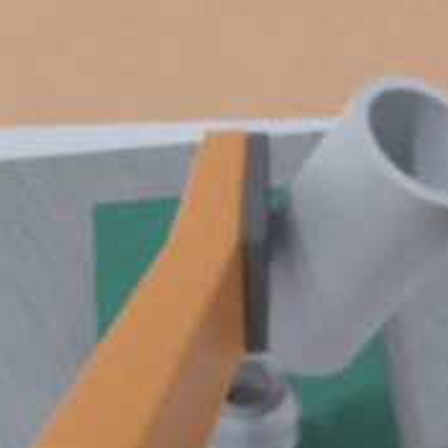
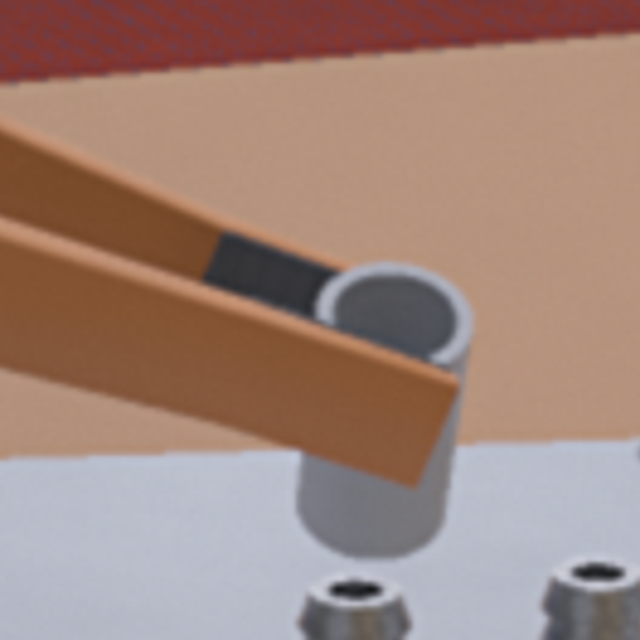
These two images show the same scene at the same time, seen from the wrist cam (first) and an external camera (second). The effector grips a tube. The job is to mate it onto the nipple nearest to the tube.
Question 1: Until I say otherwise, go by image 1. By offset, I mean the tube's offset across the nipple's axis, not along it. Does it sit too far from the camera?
Yes.
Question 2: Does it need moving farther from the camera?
No.
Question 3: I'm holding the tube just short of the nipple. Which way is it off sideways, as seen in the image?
Right.
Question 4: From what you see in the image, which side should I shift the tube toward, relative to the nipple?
The left
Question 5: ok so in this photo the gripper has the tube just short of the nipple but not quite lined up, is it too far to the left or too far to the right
too far to the right
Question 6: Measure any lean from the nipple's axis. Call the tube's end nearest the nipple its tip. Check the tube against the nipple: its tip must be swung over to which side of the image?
Right
